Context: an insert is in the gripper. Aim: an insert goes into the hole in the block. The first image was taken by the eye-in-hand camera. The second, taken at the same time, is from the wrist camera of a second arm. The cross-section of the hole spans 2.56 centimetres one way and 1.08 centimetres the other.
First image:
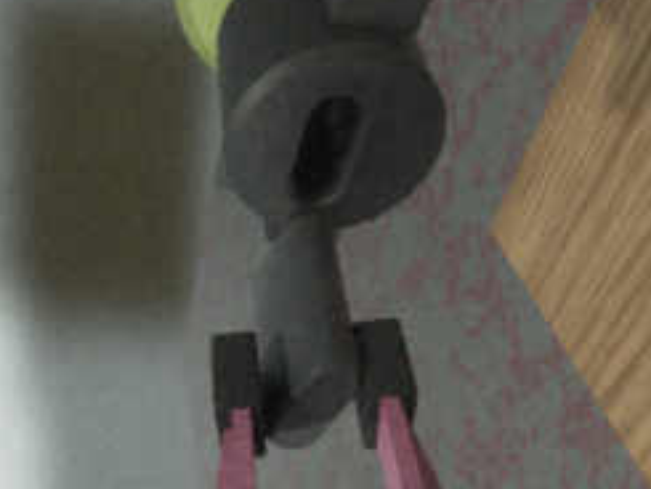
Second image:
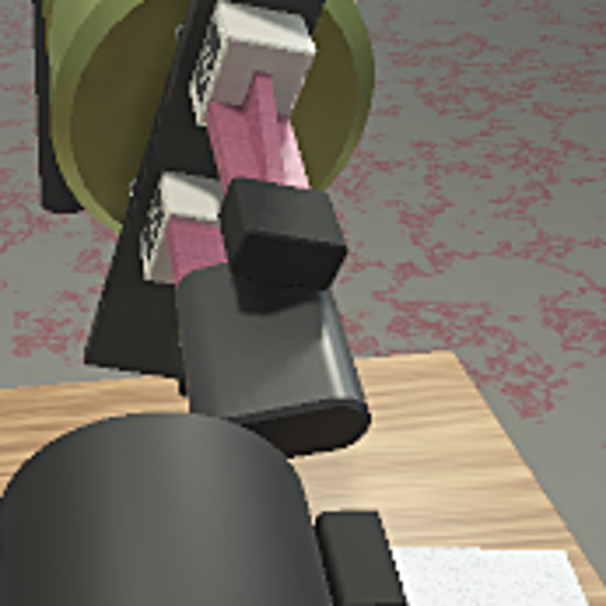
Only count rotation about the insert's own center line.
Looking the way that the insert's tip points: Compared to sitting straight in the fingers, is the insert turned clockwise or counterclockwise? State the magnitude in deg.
27.0 degrees clockwise

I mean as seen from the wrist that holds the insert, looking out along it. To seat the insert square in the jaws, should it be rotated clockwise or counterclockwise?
Counterclockwise
